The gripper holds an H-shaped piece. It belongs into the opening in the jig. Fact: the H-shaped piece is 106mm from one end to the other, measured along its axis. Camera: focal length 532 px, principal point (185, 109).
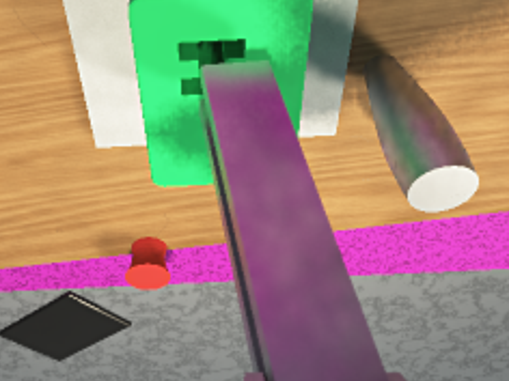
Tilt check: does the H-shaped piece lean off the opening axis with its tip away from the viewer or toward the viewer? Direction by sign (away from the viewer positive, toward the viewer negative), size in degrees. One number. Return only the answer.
-5.8
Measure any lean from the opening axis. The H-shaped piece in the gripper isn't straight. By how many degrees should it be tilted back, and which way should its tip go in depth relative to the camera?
5.8°, tip away from the camera
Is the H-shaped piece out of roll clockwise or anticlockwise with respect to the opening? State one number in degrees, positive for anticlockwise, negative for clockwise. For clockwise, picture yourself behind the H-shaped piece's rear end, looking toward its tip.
-3.4
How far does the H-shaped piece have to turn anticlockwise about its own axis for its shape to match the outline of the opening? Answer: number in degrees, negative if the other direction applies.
3.4
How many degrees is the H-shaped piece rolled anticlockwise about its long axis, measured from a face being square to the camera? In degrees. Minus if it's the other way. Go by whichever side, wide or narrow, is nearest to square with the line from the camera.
-15.6
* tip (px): (232, 87)
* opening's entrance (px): (212, 68)
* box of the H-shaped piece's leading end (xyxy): [199, 60, 267, 113]
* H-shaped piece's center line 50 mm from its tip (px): (267, 209)
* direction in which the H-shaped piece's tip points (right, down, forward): [-0.13, -0.70, 0.70]
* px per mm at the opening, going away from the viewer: 2.3
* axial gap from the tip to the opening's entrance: 11.6 mm
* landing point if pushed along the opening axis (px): (229, 68)
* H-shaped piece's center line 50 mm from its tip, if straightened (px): (248, 200)
